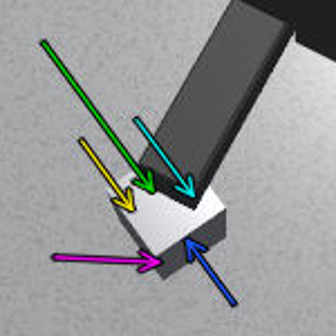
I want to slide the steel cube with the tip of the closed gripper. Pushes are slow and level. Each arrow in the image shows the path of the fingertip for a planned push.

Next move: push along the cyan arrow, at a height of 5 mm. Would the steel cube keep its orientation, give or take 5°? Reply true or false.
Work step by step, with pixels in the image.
The push goes from (136, 119) to (193, 195).
In the image, it goes mostly down.
The center of mass is at (169, 214). Projected to the push's height, it's at (170, 221).
The push's line passes right of the center of mass.
Pushing down, right of the center of mass, turns it clockwise.
Answer: false
